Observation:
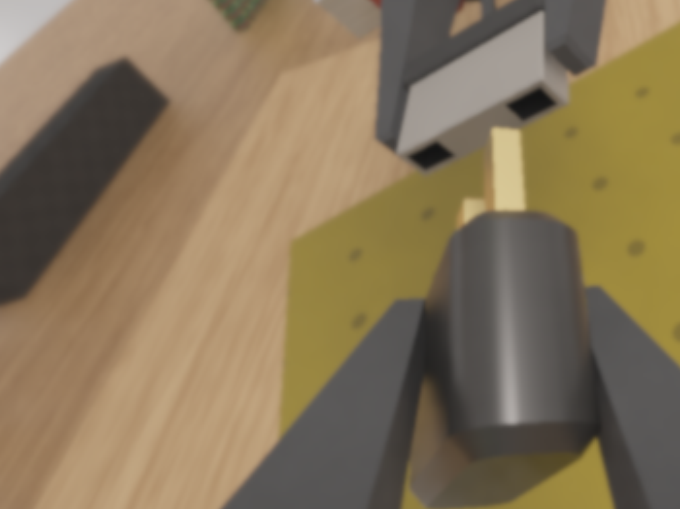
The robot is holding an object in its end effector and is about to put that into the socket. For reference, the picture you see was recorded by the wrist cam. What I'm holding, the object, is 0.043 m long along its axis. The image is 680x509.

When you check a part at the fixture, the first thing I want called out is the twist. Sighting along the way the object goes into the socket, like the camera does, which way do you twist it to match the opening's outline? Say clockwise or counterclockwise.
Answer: clockwise

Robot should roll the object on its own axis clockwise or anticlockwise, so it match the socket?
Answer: clockwise

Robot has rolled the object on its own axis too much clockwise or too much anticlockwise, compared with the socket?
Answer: anticlockwise

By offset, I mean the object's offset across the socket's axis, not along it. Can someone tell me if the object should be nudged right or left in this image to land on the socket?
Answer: It should be nudged left.

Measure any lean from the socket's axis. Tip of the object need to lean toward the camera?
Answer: No

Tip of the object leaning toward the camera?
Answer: Yes

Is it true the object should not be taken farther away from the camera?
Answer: Yes

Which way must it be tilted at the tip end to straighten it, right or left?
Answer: right

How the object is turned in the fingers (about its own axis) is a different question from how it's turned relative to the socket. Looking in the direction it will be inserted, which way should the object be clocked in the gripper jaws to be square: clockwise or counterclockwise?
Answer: Counterclockwise
